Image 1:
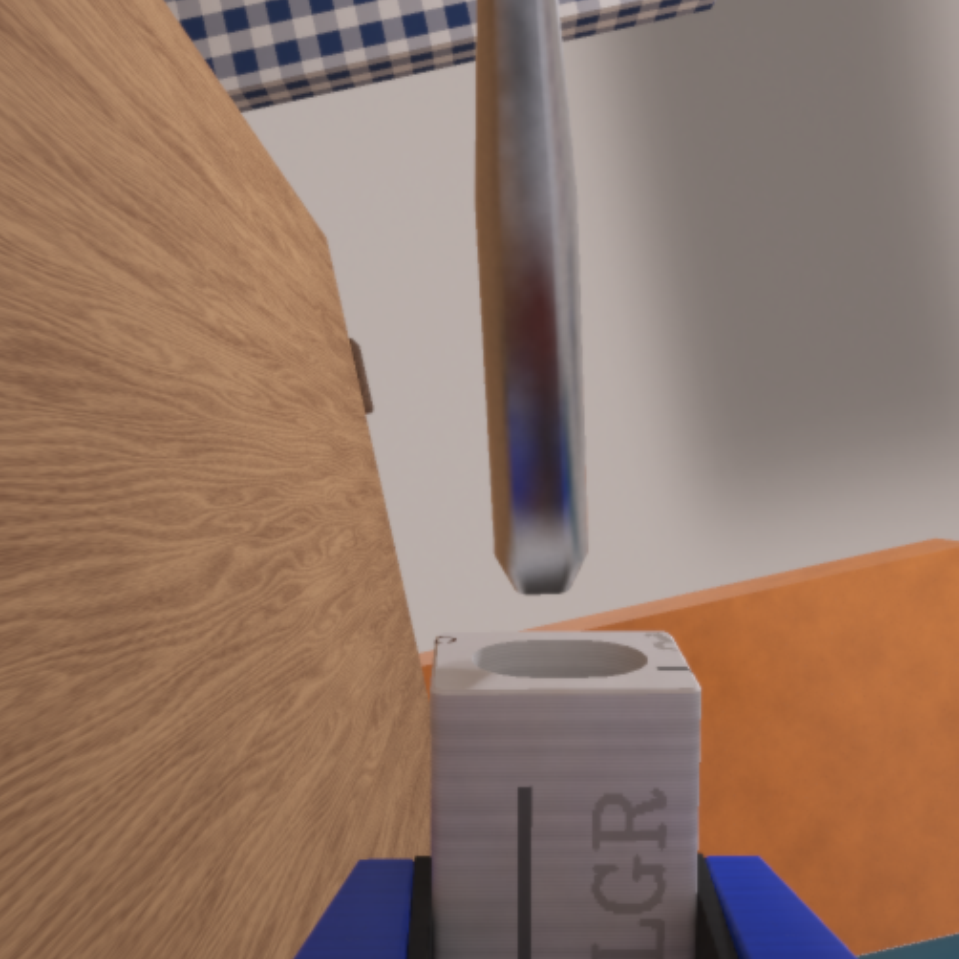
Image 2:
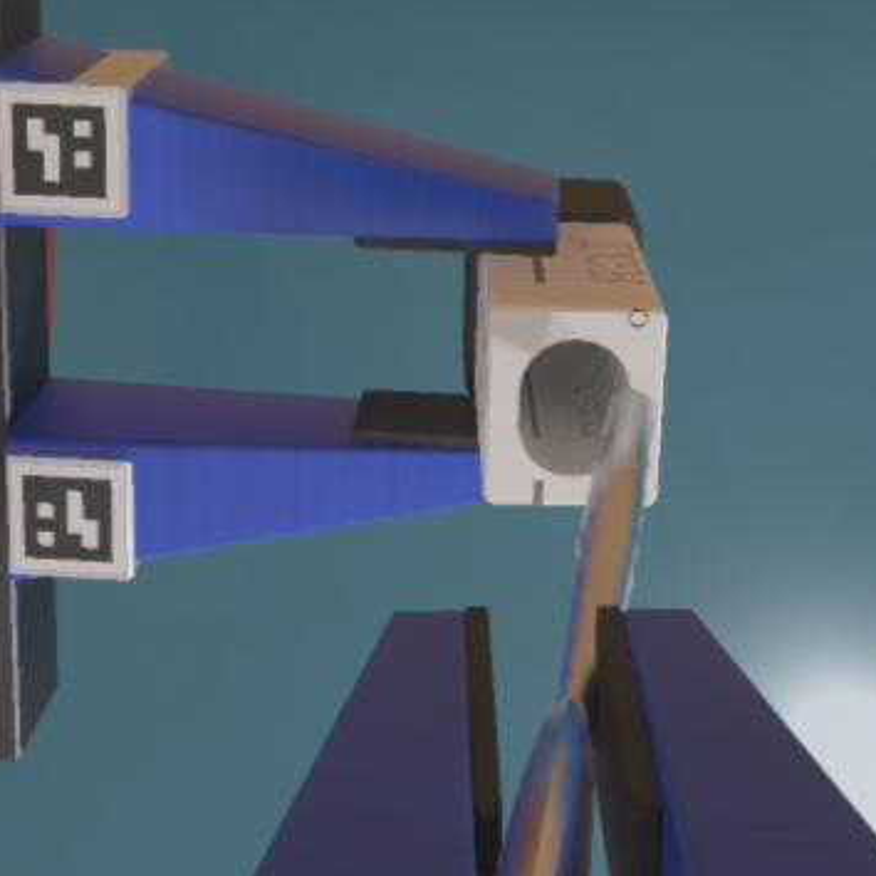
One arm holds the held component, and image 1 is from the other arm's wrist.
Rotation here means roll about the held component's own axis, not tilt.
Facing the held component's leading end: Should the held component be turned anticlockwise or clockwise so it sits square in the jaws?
clockwise
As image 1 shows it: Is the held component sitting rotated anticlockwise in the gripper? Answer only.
no
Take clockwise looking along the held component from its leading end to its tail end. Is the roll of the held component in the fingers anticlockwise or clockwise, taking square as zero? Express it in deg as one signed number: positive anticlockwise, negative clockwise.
6
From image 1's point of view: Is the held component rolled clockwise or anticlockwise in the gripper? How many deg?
6° clockwise
